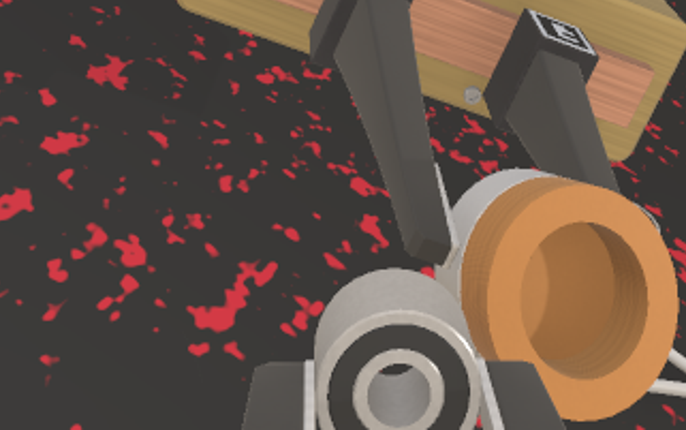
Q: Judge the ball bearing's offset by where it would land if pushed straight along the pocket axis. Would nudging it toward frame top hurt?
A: No
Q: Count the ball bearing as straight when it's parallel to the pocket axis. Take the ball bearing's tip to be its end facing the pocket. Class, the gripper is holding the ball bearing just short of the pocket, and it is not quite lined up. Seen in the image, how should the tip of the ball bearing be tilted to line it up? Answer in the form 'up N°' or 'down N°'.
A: down 16°
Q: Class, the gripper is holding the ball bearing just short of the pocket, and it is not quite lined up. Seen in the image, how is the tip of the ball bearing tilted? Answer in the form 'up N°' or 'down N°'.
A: up 16°
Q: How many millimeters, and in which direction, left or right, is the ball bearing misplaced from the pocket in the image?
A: 34.2 mm, left
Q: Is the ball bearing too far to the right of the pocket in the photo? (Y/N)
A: N
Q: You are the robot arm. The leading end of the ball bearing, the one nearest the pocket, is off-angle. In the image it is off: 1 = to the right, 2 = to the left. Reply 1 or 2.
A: 1
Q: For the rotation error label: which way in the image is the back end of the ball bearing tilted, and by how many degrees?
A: Left, 12°
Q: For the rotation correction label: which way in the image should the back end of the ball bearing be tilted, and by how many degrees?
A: Right, 12°
